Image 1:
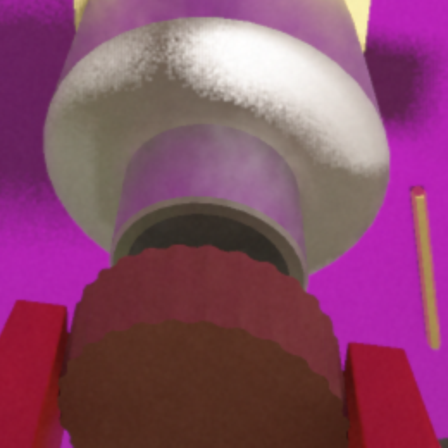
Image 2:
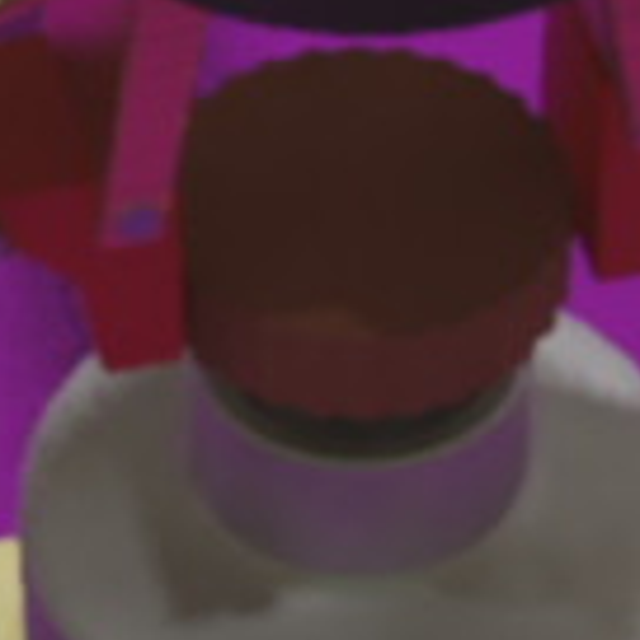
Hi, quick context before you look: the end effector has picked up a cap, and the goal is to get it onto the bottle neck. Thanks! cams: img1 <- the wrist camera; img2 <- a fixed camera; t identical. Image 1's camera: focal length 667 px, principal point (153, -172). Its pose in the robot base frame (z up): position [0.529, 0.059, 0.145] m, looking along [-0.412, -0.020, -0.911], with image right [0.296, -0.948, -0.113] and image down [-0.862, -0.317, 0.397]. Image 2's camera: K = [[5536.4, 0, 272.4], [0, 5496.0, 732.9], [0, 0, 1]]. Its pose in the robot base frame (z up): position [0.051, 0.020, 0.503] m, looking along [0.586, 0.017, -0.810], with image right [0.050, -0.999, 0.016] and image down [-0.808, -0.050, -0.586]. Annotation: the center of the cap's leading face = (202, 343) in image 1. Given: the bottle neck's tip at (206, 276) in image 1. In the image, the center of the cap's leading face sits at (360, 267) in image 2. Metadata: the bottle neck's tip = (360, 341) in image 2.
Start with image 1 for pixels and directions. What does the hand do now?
It's lined up and straight, so guide it straight on.
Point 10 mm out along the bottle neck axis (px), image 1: (204, 335)
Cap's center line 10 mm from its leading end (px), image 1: (199, 415)
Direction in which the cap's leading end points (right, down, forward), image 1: [0.12, -0.33, 0.94]
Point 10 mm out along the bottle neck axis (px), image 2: (361, 272)
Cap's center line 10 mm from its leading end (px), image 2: (361, 196)
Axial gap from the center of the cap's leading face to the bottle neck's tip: 11 mm
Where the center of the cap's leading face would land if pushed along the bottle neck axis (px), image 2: (359, 343)
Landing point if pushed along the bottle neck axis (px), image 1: (205, 277)
